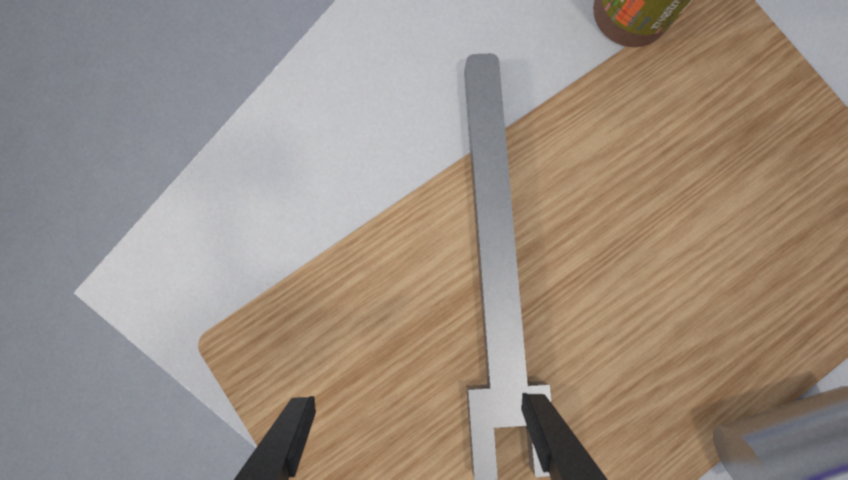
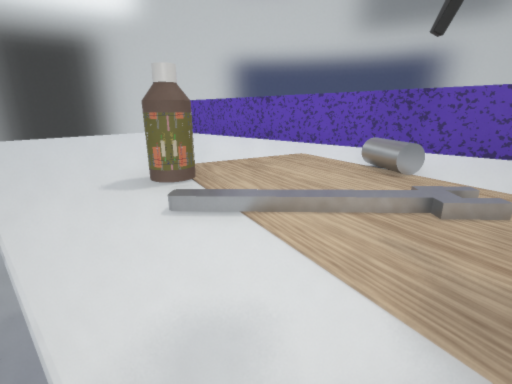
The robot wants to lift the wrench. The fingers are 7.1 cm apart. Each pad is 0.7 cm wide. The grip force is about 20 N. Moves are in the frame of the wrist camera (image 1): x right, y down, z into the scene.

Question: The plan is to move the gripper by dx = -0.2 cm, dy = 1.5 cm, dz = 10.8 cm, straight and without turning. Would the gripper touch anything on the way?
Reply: No

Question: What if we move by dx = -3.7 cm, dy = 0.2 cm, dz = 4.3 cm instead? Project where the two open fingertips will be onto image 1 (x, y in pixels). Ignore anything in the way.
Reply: (258, 371) and (417, 369)

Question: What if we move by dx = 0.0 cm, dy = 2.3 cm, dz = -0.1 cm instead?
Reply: (314, 471) and (522, 467)
